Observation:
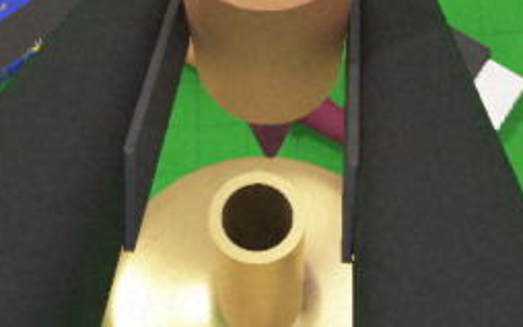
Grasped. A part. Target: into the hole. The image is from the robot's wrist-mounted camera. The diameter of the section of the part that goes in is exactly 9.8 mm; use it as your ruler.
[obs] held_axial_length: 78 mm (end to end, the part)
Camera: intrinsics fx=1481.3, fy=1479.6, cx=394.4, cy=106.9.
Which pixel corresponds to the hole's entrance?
(257, 217)

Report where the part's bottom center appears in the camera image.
(270, 150)

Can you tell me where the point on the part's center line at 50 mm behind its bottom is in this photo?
(268, 30)

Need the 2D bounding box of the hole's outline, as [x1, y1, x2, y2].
[221, 183, 293, 251]

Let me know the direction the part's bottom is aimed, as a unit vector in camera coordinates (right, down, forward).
[-0.08, 0.25, 0.97]

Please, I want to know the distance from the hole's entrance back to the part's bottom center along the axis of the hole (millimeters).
32.2 mm

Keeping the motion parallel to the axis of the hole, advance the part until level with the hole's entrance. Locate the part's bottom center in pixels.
(272, 233)

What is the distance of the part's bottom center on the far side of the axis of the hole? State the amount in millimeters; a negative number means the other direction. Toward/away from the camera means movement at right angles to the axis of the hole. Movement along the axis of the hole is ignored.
-2.5

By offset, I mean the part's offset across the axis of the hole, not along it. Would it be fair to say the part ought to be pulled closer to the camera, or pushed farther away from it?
pushed

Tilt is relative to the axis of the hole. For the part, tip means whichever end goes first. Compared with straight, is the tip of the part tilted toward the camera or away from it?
The tip is tilted 9° away from the camera.

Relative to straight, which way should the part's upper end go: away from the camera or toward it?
Its upper end should go away from the camera.

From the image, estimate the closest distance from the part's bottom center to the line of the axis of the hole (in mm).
3.2 mm
